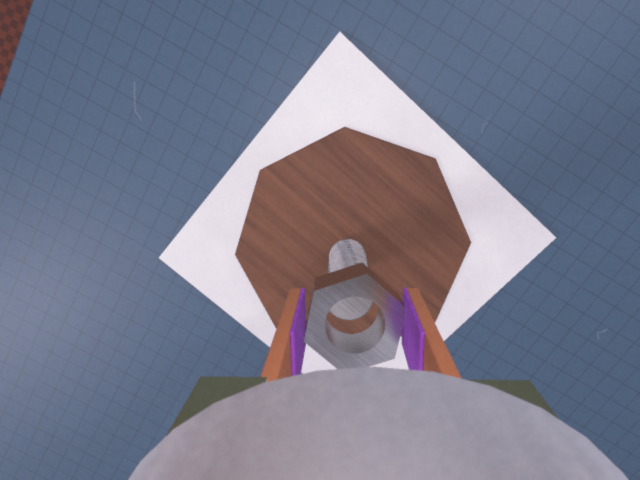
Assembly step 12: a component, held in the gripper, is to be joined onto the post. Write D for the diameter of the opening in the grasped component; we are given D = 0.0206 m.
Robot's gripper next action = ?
Tilt the component's rear end 3° left and 3° farther from the camera, pivoting on its leading end. Shift the component 1 mm left. Then guide it straight on.
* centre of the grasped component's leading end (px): (351, 308)
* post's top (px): (349, 298)
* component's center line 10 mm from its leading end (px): (353, 318)
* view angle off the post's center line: 22°
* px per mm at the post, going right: 2.5
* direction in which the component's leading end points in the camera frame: [0.01, -0.19, 0.98]
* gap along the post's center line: 10 mm
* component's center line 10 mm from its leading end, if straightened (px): (352, 319)
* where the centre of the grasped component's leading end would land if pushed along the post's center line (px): (350, 298)
